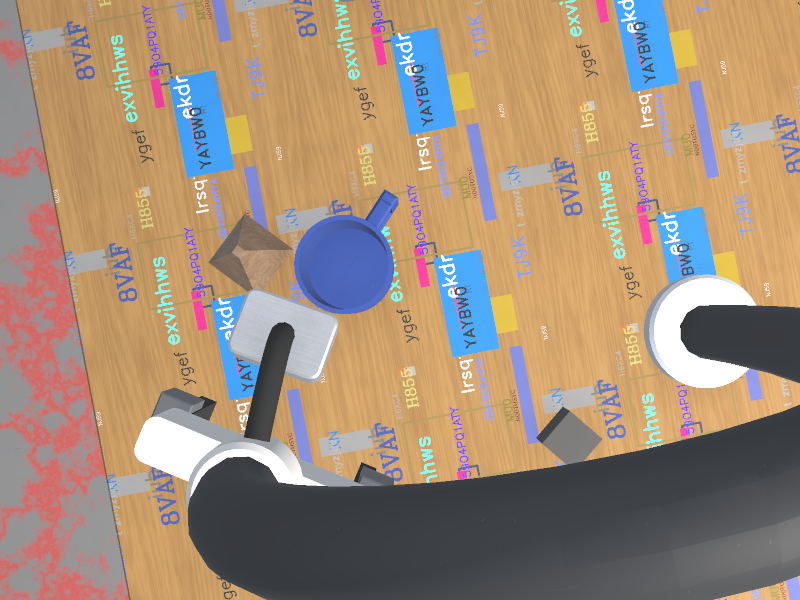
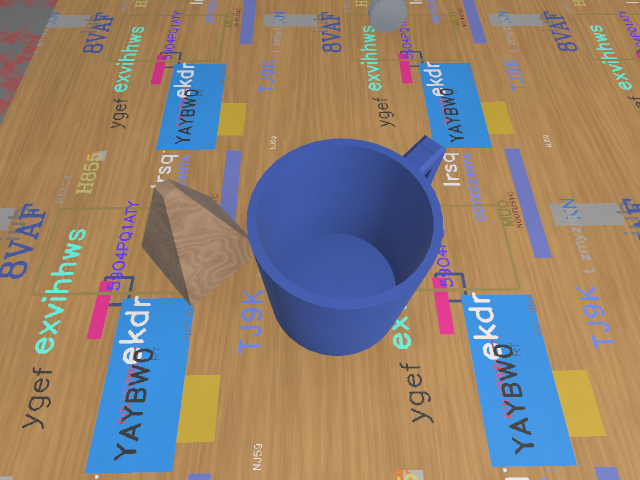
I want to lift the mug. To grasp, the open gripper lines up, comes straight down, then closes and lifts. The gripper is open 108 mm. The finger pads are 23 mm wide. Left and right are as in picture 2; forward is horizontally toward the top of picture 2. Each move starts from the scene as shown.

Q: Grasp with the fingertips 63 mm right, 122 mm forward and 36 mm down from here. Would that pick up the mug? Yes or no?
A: Yes

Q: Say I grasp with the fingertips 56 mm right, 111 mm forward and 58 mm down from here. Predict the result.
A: It's held firmly, and lifts cleanly.

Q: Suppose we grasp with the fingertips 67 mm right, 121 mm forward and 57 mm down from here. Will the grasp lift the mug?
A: Yes

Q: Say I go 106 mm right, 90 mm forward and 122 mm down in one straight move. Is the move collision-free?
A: No.

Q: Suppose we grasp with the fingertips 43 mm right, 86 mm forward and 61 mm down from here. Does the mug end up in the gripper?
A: No

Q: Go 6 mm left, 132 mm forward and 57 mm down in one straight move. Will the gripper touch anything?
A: Yes
